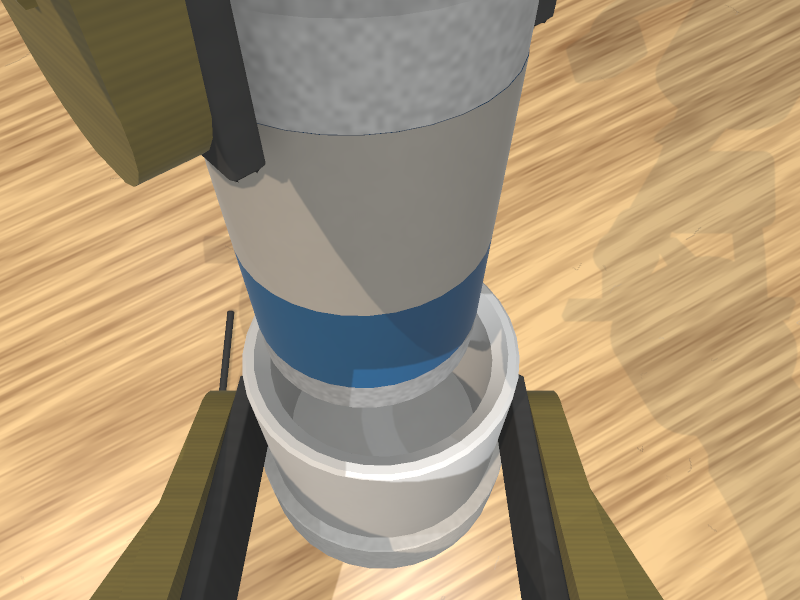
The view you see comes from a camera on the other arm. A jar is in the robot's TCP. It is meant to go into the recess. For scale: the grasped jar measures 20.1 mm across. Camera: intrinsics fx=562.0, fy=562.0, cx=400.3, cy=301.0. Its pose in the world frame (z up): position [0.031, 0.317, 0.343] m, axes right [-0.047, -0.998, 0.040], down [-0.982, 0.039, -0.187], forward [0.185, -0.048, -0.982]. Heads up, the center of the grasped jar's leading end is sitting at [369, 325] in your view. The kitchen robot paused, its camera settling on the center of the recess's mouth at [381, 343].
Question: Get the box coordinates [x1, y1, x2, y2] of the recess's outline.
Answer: [268, 259, 493, 450]
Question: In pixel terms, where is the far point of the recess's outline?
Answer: [377, 259]
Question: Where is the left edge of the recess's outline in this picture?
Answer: [268, 348]
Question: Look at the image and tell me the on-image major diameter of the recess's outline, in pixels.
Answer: 226 px
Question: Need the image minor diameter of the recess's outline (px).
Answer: 189 px
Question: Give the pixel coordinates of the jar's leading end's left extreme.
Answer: [287, 328]
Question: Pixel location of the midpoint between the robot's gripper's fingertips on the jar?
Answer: [357, 54]
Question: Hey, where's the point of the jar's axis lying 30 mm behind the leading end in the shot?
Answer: [352, 18]
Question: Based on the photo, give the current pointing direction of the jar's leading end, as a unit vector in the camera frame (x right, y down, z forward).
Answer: [-0.01, 0.61, 0.79]
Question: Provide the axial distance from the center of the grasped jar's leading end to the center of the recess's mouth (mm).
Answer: 3.1 mm
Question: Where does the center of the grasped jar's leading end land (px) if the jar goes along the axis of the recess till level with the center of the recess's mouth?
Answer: [369, 342]
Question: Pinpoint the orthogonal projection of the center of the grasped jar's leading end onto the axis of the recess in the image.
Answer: [381, 325]
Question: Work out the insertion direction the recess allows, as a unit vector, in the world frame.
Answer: [-0.45, 0.00, -0.89]
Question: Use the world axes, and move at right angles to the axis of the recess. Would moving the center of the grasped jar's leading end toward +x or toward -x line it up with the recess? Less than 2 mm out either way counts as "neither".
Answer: neither
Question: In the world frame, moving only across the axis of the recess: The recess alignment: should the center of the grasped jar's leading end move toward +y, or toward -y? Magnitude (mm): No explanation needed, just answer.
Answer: -y, 1.2 mm
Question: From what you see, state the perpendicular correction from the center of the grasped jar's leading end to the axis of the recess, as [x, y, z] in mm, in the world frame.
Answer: [-0.2, -1.2, 0.1]
